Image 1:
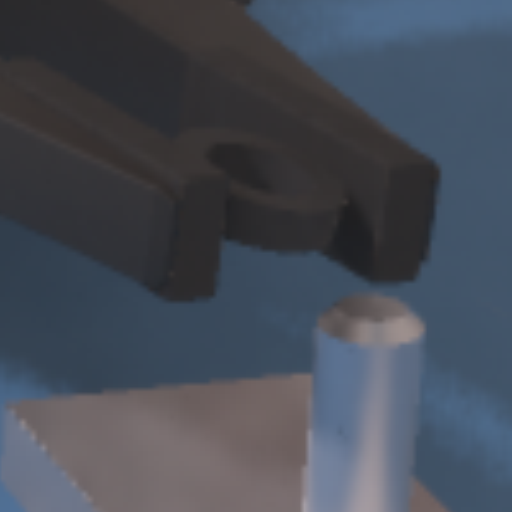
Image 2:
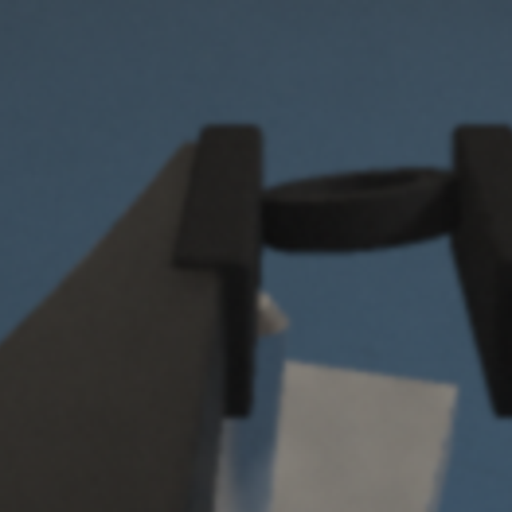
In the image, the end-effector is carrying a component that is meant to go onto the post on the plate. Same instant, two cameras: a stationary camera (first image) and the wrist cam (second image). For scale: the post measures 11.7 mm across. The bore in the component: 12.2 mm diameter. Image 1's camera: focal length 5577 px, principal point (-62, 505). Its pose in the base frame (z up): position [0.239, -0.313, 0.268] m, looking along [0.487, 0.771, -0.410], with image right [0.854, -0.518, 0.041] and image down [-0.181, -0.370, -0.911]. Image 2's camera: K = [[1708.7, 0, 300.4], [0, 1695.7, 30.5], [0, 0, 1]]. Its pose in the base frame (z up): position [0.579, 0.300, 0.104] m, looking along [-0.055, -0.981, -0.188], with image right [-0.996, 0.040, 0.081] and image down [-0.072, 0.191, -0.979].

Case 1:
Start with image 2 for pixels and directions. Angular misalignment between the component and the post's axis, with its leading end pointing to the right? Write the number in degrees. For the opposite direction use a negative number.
11.1

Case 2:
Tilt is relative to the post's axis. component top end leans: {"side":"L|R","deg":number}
{"side":"L","deg":11.1}

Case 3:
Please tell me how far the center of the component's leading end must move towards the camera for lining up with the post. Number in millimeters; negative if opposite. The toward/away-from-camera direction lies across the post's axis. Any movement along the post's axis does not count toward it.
-7.2

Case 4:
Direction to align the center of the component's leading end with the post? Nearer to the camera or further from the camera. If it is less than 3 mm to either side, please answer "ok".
Further

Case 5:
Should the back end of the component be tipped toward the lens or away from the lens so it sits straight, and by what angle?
Toward the lens, 8.2°

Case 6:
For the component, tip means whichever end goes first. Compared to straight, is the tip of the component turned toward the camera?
Yes
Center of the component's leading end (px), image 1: (245, 211)
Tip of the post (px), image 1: (372, 307)
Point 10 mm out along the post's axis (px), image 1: (378, 221)
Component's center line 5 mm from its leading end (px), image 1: (259, 170)
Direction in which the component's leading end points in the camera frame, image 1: [-0.27, 0.86, 0.43]
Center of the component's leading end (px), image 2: (363, 235)
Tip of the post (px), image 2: (233, 298)
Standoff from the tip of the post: 10.2 mm
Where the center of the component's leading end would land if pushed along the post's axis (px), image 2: (354, 334)
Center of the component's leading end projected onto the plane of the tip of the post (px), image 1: (239, 300)
